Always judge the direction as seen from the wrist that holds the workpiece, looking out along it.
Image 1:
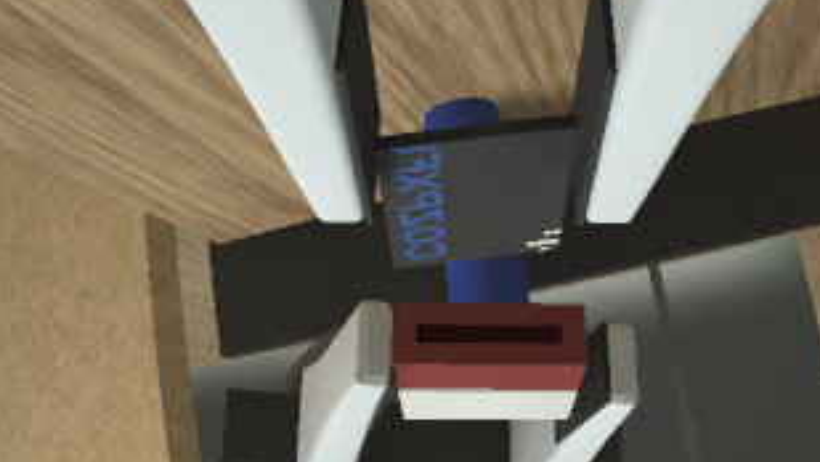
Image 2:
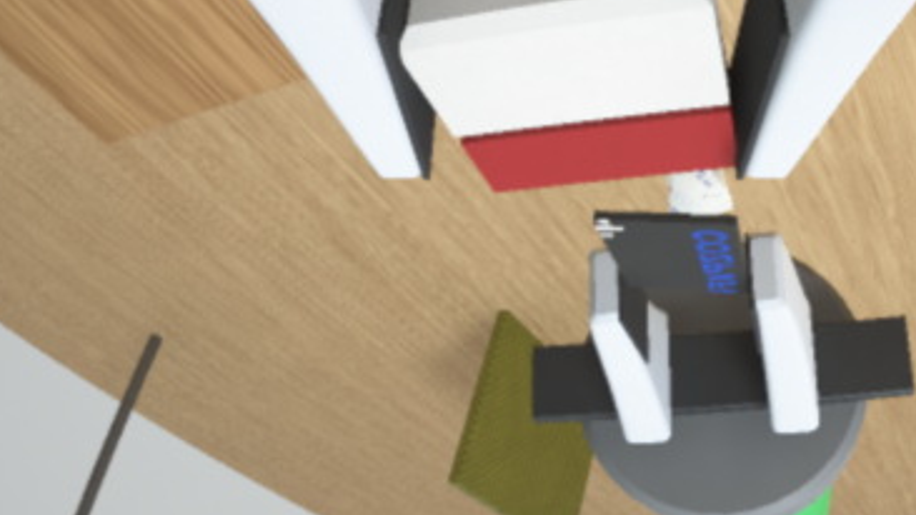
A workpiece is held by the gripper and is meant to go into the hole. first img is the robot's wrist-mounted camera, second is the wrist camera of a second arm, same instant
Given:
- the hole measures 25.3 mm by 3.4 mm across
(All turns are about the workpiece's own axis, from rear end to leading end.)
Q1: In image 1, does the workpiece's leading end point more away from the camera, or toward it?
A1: Away

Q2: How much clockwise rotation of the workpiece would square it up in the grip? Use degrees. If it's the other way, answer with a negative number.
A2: 8

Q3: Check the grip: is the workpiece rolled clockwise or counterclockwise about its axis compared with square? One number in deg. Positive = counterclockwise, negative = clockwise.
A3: 8
